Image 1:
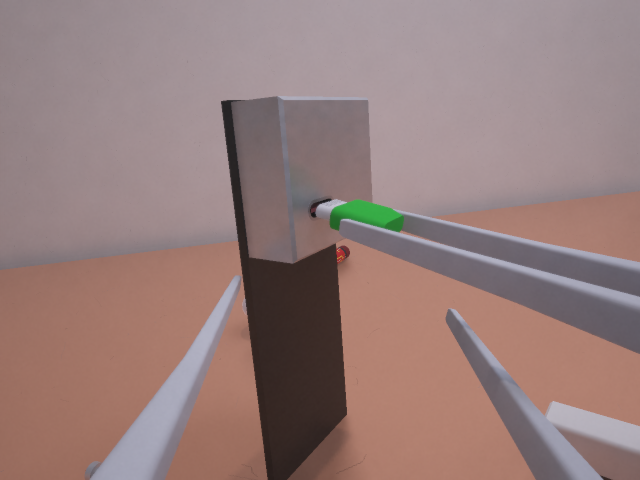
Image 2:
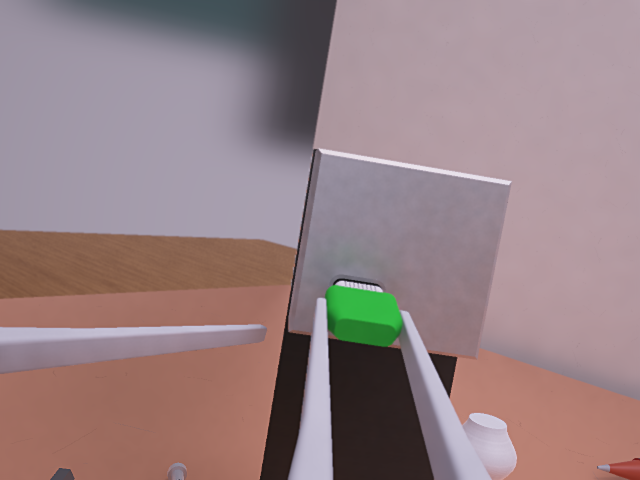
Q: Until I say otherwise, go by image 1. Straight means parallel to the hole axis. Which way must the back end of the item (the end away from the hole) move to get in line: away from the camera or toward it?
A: Toward it
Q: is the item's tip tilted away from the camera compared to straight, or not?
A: no
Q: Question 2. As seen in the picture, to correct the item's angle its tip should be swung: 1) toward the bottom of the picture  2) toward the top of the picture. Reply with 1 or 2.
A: 1
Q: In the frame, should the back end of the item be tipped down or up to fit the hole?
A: up
